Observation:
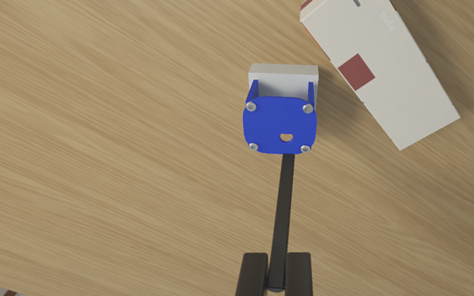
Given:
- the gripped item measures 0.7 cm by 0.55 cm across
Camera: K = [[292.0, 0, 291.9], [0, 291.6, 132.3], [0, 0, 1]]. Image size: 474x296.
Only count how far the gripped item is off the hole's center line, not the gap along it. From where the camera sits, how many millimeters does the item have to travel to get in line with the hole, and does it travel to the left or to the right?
2.2 mm, to the left
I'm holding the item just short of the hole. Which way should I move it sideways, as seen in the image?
Left.
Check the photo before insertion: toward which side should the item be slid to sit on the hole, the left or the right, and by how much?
The left, 2.2 mm
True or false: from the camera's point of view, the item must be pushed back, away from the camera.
False
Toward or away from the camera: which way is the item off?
Away from the camera
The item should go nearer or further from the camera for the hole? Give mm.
Nearer, 3.4 mm.
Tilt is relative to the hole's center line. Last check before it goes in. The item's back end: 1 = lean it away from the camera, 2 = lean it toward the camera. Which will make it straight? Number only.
2
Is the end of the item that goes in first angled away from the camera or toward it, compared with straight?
toward
